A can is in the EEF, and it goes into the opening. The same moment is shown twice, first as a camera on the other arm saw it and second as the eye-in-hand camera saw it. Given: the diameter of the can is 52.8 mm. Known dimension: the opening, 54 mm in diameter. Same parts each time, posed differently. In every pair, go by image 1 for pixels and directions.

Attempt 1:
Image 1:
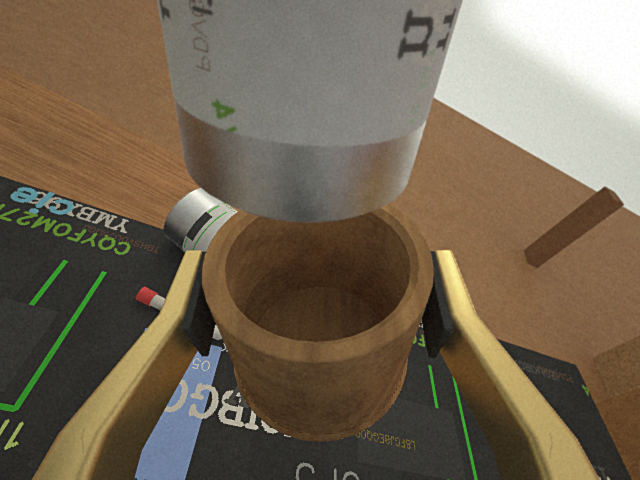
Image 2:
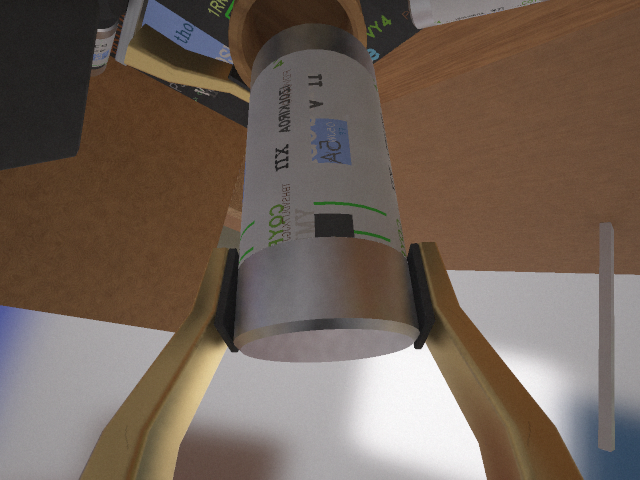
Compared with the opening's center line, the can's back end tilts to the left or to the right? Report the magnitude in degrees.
6.7 degrees right
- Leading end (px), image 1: (299, 161)
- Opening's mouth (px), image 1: (317, 253)
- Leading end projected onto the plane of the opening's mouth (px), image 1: (305, 240)
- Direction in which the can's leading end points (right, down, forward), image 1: [-0.10, 0.76, 0.65]

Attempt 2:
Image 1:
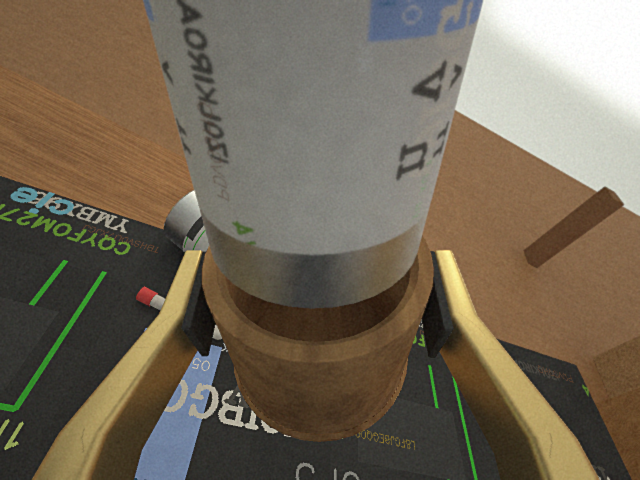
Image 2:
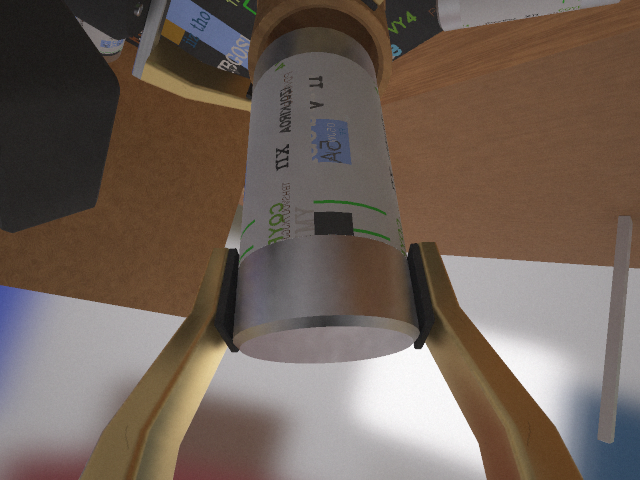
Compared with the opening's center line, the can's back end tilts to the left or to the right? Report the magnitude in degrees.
1.5 degrees right
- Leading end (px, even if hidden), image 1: (314, 232)
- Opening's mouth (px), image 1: (317, 253)
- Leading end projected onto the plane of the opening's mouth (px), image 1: (315, 261)
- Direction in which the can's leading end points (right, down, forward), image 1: [-0.01, 0.75, 0.66]
